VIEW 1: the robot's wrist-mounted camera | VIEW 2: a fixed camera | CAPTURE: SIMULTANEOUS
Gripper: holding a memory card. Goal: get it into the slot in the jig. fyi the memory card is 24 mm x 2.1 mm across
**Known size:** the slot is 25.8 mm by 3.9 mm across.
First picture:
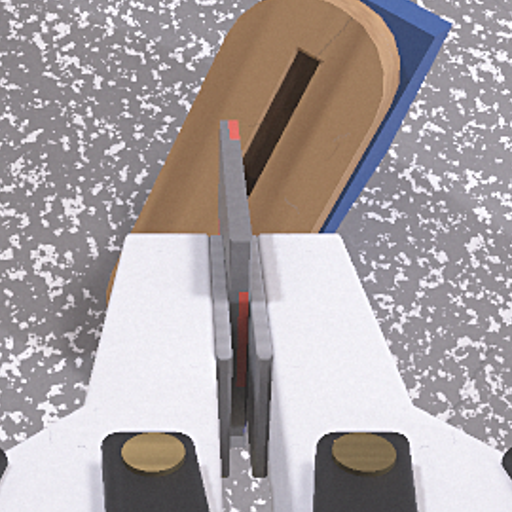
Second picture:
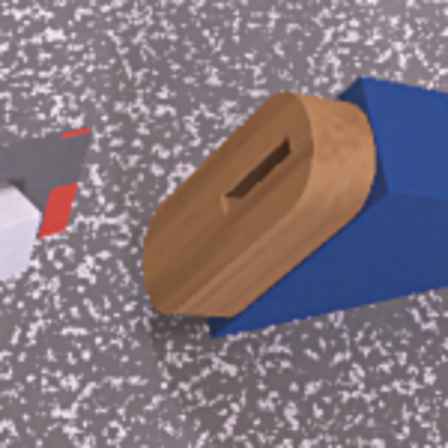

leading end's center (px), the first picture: (226, 211)
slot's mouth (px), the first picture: (270, 128)
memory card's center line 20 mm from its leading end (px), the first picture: (233, 290)
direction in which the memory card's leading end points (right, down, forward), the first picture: [0.00, -0.48, 0.88]
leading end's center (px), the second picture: (76, 178)
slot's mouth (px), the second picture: (255, 174)
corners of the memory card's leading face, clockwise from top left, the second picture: (86, 124), (93, 131), (66, 230), (59, 224)
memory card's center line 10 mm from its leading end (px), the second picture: (32, 190)
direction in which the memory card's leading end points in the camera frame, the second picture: [0.61, -0.20, 0.77]
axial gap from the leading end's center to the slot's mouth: 41.6 mm
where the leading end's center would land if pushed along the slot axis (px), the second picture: (260, 201)
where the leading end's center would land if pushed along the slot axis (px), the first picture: (306, 148)
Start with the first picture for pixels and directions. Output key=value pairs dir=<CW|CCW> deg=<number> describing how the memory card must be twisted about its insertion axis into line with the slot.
dir=CW deg=24.5
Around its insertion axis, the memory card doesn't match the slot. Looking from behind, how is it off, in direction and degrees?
Counter-clockwise by 24.5°
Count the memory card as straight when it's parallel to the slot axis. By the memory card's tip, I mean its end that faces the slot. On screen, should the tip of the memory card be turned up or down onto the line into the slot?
down
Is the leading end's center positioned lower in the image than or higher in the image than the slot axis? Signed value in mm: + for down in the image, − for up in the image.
2.7
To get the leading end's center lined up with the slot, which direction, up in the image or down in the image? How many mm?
2.7 mm up
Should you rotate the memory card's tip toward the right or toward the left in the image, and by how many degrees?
Toward the right, 19.5°
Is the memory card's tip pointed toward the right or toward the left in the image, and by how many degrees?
Toward the left, 19.5°
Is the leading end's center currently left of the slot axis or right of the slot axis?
right
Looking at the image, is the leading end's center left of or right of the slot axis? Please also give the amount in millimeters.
5.9 mm right
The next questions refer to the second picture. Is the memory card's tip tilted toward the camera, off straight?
No.
